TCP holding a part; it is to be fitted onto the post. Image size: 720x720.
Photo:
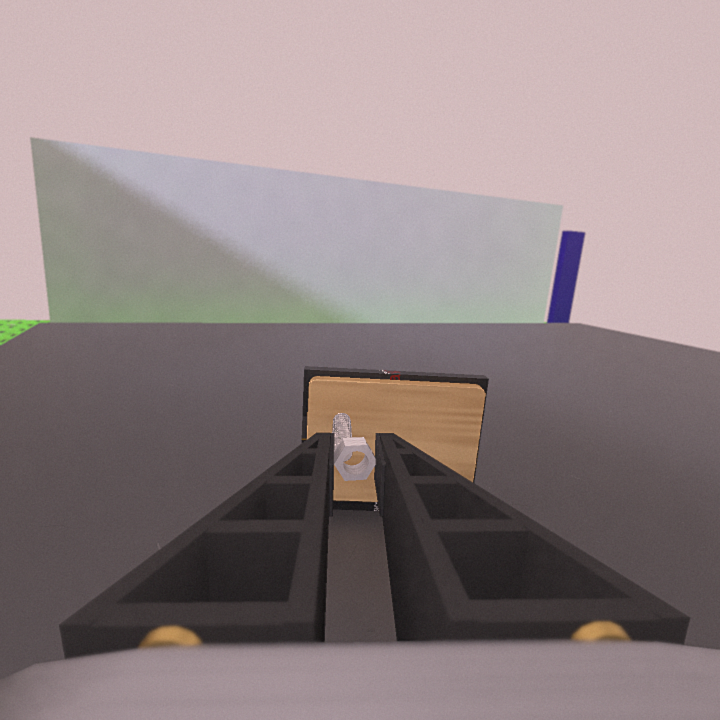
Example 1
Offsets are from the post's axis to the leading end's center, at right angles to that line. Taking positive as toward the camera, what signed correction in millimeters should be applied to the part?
-1.6 mm
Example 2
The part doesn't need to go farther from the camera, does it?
Yes, it does.
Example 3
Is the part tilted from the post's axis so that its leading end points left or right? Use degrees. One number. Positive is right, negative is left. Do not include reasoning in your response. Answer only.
-7.2
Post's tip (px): (342, 452)
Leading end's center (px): (352, 454)
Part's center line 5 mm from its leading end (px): (355, 462)
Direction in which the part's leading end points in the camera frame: [-0.16, -0.24, 0.96]
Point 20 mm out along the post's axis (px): (342, 491)
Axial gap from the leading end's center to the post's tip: 4.4 mm
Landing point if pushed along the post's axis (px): (352, 446)
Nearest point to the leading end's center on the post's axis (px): (342, 460)
